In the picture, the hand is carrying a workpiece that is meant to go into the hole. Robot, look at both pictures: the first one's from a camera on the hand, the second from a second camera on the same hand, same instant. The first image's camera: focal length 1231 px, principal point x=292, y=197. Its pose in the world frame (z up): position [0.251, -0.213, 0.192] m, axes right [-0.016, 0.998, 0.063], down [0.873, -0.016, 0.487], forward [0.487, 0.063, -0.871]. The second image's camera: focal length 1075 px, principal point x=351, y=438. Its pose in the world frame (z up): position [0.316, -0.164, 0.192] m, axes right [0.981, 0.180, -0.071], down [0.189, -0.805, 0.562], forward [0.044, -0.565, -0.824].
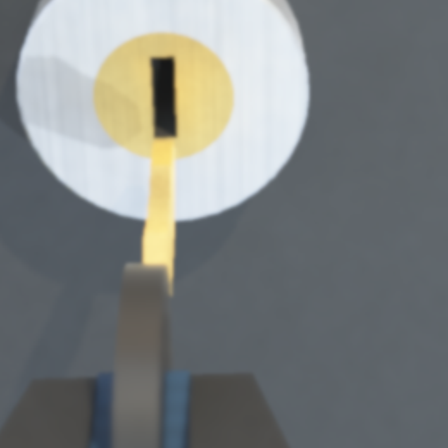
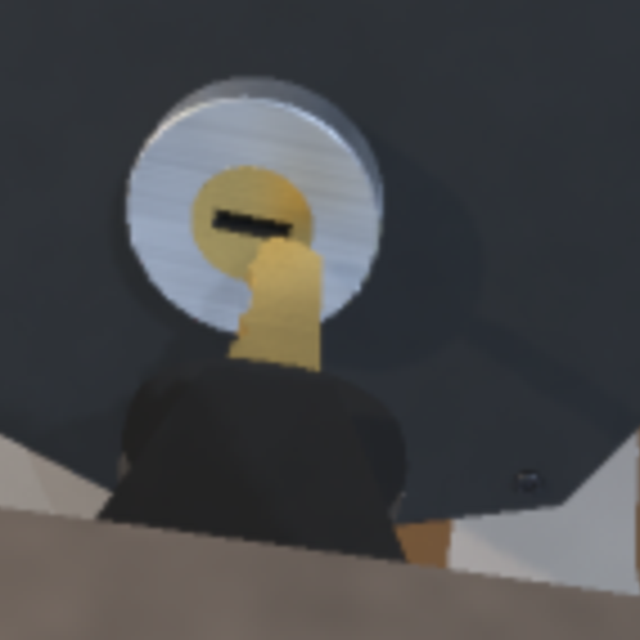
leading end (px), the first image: x=164, y=151
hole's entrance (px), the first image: x=164, y=97
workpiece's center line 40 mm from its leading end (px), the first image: x=148, y=424
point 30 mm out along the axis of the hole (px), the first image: x=154, y=245
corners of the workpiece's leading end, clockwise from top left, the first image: x=154, y=140, x=174, y=140, x=174, y=161, x=155, y=162
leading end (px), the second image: x=283, y=246
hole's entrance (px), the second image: x=252, y=226
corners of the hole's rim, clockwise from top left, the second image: x=214, y=208, x=292, y=223, x=289, y=243, x=212, y=228
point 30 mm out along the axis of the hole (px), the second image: x=206, y=348
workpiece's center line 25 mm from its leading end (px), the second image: x=273, y=356
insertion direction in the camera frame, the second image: [0.07, -0.56, 0.82]
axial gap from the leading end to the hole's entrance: 4 mm
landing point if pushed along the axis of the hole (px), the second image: x=287, y=232
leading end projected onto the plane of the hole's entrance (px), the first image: x=165, y=134
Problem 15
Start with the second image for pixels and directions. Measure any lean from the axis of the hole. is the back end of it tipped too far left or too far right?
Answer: right
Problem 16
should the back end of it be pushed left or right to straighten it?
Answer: left
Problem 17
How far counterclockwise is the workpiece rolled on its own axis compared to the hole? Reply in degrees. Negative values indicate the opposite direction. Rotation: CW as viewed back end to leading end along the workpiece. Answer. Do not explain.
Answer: 0.0
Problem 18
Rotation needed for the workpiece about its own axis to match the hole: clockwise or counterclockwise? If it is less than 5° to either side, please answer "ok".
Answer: ok
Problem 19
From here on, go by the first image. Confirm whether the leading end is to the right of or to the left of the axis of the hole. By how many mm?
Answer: 0 mm
